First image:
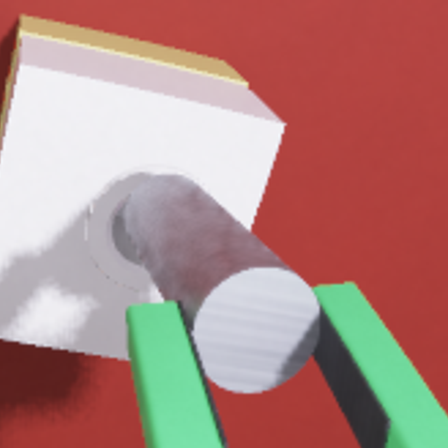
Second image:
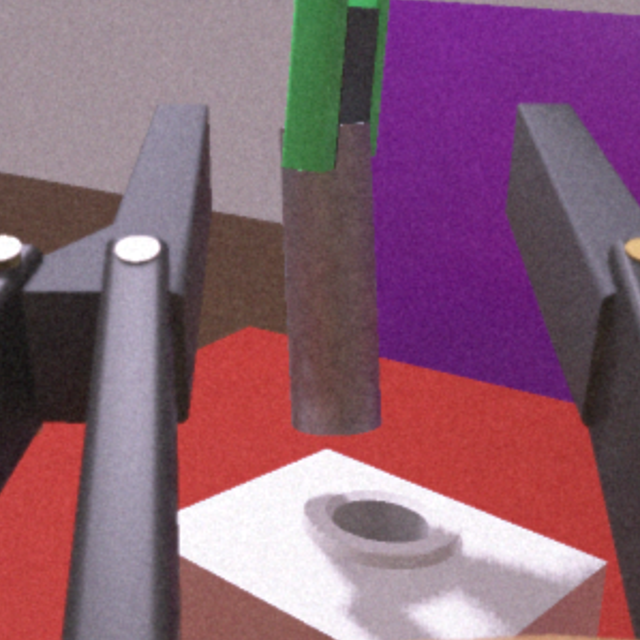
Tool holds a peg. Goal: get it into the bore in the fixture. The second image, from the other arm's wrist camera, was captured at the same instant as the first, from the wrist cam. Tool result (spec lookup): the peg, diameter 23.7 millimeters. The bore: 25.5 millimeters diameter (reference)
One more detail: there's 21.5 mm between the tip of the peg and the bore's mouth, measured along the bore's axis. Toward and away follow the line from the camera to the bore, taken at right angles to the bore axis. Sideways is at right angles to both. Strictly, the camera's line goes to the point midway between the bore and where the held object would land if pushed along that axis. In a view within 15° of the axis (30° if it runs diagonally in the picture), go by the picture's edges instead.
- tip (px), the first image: (167, 216)
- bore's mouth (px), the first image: (154, 232)
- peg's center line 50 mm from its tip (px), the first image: (216, 277)
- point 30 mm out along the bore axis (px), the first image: (170, 280)
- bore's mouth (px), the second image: (381, 514)
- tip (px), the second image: (336, 423)
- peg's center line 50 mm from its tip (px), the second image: (328, 234)
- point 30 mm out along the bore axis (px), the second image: (392, 405)
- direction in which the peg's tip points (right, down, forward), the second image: [0.04, 1.00, 0.05]
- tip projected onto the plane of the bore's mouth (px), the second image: (329, 499)
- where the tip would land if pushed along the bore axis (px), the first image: (155, 186)
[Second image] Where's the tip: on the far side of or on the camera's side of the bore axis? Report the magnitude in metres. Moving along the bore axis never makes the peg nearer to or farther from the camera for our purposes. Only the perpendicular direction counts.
far side, 0.0049 m
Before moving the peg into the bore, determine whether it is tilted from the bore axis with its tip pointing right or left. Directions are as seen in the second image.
right
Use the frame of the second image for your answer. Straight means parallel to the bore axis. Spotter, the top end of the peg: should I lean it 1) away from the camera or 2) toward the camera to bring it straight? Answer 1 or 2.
2
